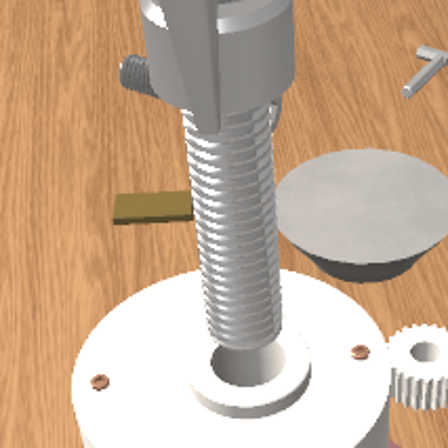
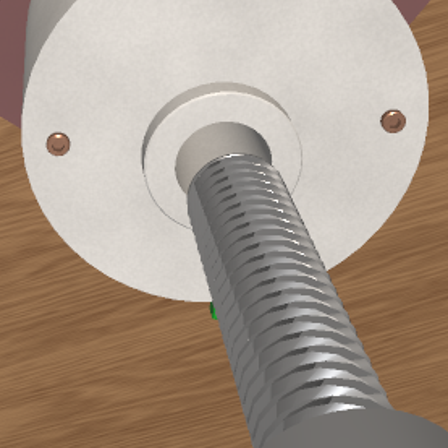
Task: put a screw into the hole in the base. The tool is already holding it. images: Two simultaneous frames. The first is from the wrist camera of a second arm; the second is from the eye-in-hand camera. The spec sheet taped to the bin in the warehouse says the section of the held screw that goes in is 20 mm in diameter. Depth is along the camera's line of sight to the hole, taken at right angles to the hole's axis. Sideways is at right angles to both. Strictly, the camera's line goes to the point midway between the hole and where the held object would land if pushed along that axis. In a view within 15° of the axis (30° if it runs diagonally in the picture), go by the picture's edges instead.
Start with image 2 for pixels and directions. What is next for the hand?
It's lined up and straight, so slide it straight in.
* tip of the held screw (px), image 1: [245, 326]
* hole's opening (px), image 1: [248, 359]
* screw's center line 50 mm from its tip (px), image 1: [231, 166]
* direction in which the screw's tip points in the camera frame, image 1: [0.03, 0.70, 0.72]
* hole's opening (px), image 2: [223, 165]
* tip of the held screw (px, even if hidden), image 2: [235, 195]
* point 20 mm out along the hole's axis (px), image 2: [242, 217]
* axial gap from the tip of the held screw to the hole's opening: 12.1 mm
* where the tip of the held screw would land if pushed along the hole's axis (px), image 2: [223, 165]
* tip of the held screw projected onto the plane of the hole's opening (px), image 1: [248, 359]
